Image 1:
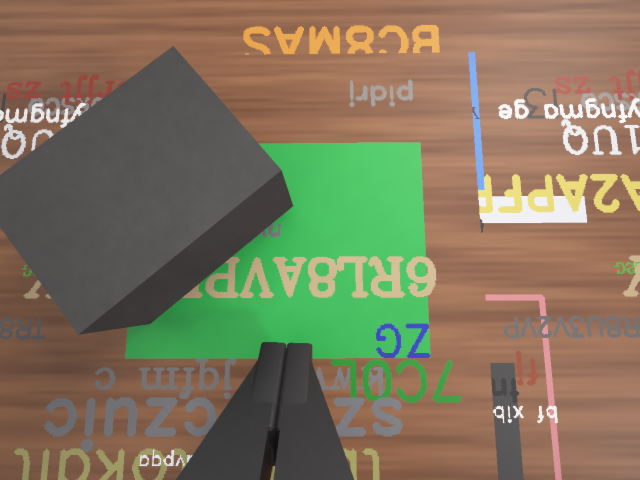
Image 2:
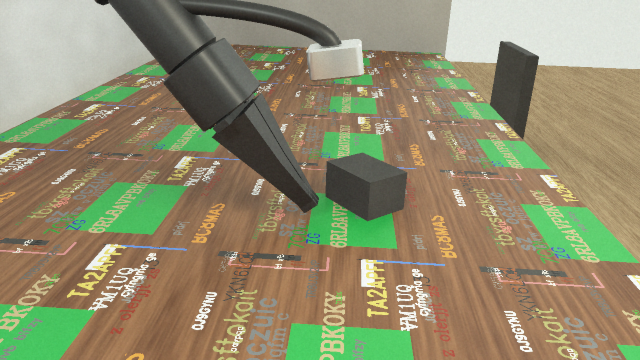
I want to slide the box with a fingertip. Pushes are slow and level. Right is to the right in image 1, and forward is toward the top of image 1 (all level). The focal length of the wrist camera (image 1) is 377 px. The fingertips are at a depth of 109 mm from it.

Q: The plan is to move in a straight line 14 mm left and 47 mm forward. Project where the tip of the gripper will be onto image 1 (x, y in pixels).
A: (245, 203)

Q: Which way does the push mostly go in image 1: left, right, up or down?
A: up

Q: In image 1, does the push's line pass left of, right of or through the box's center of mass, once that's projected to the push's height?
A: Right of it

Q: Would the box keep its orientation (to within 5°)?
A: No.
